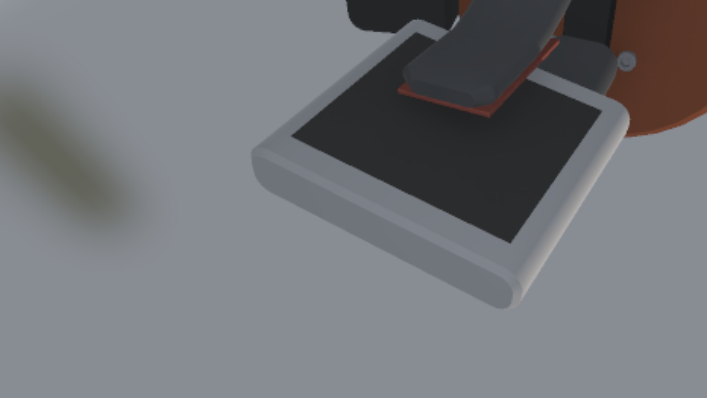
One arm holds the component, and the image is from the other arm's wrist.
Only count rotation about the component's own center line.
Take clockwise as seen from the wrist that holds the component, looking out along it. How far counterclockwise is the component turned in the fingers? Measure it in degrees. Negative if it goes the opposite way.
9.5

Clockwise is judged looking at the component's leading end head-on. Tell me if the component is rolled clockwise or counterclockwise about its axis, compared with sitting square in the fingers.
clockwise
